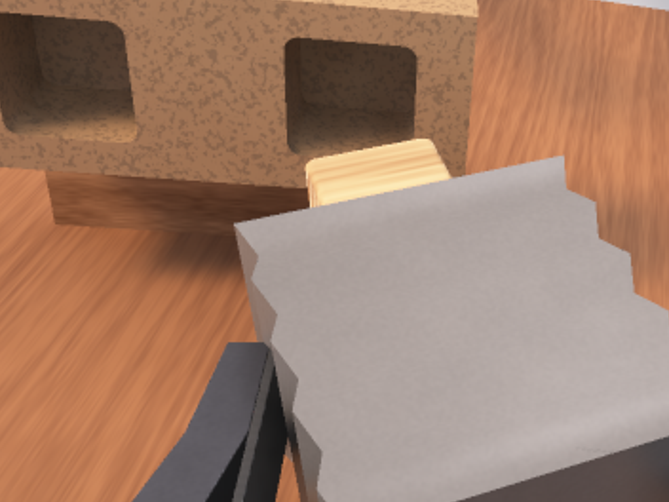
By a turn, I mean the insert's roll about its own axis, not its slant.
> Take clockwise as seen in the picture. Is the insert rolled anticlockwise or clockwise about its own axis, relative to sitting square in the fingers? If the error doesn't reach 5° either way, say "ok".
ok
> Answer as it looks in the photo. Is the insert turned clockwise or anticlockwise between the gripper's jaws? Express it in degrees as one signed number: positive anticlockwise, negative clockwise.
-2
